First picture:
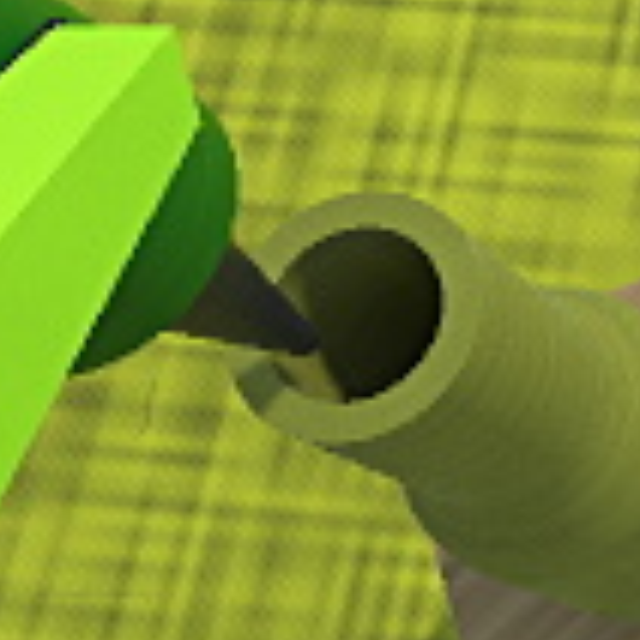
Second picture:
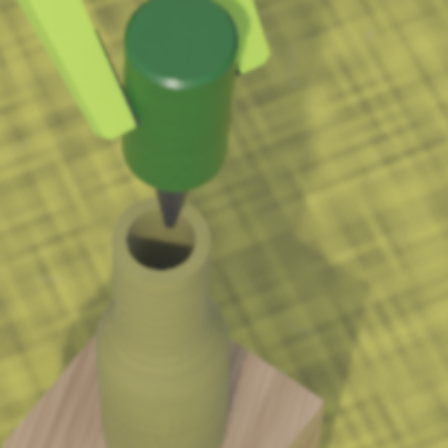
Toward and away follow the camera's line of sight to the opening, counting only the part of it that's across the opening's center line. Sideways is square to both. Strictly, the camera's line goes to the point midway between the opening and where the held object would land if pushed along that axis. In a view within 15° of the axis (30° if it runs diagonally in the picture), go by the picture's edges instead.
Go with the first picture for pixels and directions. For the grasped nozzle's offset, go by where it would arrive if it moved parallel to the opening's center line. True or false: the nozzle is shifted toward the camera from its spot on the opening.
False
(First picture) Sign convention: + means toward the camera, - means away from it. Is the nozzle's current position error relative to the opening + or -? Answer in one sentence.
The error is -.
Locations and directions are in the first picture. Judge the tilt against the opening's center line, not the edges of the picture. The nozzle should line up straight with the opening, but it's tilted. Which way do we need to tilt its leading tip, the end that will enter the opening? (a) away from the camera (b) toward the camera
a
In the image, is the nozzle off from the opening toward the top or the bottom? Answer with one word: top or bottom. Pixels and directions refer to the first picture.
bottom
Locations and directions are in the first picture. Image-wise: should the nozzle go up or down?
Up
